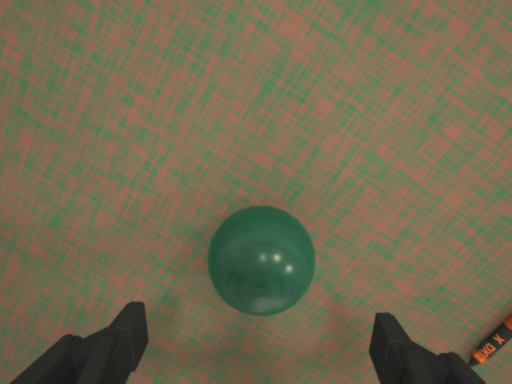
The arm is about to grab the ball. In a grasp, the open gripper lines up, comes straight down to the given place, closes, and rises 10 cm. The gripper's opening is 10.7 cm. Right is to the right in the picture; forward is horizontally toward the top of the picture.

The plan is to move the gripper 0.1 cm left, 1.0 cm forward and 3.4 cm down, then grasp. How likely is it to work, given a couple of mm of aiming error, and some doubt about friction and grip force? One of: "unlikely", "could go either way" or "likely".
could go either way
